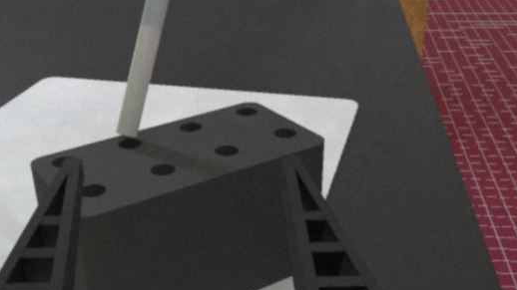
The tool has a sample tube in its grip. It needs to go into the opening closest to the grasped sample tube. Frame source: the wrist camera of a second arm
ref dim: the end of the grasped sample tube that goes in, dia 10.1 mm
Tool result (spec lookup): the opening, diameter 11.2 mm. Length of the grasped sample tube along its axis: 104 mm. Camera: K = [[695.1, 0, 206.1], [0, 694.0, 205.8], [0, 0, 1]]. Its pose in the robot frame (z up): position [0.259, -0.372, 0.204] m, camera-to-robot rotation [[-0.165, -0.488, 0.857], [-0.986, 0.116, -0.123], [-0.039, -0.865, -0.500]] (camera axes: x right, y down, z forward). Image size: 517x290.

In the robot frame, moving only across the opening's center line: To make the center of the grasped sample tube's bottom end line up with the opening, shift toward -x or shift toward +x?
-x

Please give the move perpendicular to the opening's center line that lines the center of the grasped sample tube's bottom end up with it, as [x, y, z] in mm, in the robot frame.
[-4.2, -1.4, 0.0]

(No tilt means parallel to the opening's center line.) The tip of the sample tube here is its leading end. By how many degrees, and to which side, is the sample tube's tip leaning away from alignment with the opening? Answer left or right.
19 degrees, left

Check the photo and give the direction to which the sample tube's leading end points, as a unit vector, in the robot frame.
[-0.36, 0.33, -0.87]

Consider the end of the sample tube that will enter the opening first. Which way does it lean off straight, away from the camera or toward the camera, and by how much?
Toward the camera, 23°

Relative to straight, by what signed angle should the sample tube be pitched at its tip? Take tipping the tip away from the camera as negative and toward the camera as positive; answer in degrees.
-23°

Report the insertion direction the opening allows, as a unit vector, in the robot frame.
[0.00, 0.00, -1.00]

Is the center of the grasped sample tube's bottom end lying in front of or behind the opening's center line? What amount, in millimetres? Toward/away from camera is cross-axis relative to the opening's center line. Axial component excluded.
Behind, 4.2 mm
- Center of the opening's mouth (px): (130, 143)
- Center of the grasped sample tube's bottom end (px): (126, 135)
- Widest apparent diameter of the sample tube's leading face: 19 px
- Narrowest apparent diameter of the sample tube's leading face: 0 px
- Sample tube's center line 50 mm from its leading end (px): (150, 30)
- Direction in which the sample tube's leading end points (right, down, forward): [-0.23, 0.97, 0.08]
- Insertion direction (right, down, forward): [0.04, 0.86, 0.50]
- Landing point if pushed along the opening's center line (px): (126, 140)
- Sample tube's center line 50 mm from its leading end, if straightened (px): (114, 30)
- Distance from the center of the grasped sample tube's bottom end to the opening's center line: 4.4 mm
